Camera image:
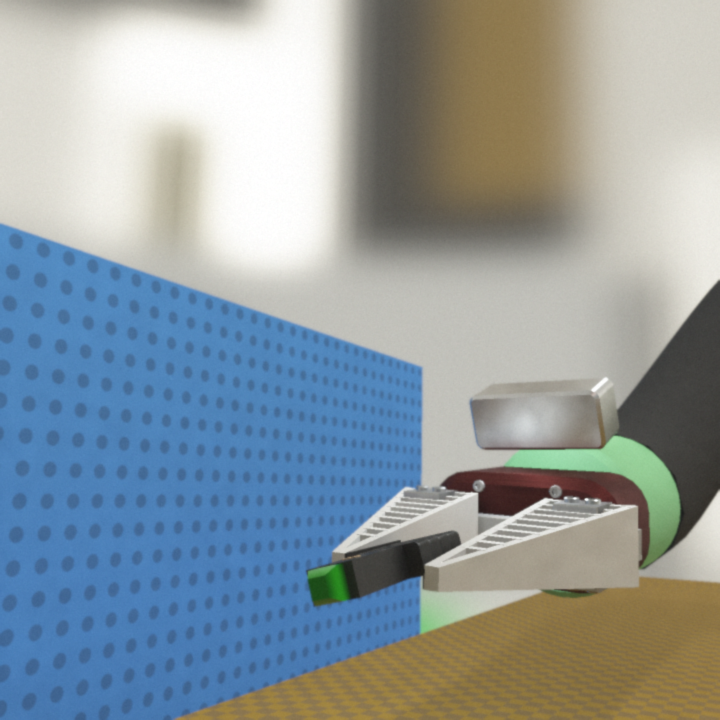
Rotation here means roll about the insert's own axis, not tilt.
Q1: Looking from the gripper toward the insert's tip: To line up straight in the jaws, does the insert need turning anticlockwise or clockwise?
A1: Anticlockwise
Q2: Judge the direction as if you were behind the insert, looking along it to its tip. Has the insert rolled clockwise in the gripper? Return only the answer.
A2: Yes
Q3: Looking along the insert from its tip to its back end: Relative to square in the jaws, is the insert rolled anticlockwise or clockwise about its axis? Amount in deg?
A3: 16.6 deg anticlockwise
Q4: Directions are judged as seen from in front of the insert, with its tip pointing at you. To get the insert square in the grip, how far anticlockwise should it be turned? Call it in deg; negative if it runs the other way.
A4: -16.6
